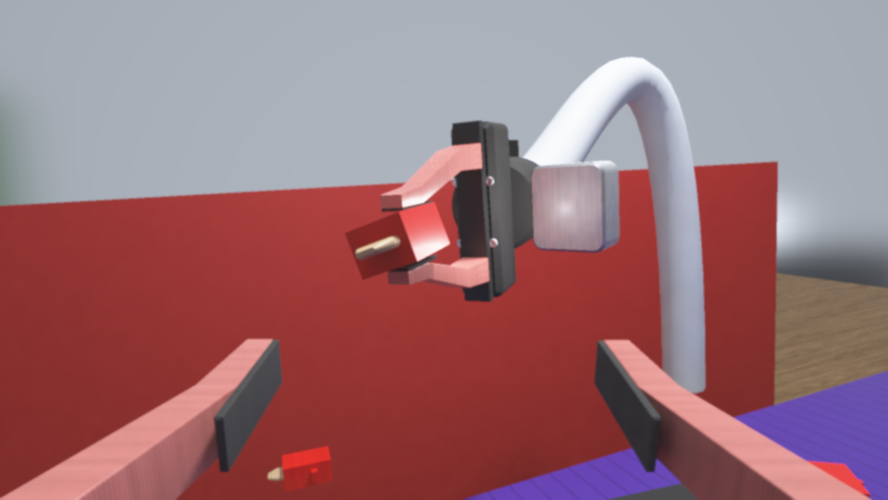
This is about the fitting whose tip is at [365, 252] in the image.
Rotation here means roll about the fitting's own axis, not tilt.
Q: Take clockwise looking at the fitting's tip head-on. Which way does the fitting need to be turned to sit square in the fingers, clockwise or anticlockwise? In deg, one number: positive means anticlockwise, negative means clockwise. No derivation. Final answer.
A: -17
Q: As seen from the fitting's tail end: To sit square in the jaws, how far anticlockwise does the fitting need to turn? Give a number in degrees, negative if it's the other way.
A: 17
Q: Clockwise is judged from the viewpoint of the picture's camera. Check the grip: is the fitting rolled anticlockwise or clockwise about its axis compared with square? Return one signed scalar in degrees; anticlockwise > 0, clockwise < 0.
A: 17
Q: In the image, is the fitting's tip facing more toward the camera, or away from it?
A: toward
